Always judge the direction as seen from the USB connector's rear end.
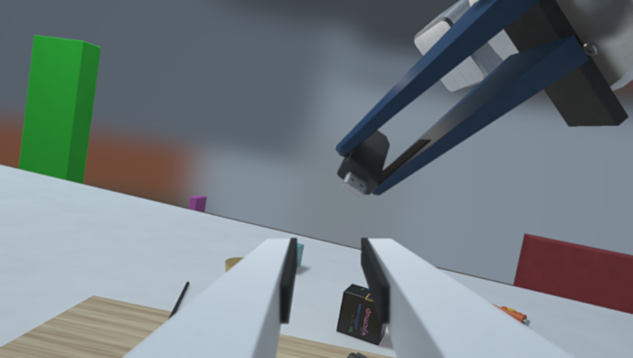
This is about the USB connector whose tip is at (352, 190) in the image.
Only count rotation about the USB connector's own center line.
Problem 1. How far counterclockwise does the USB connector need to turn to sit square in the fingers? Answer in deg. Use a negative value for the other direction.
+17
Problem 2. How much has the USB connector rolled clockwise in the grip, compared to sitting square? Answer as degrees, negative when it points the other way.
+17
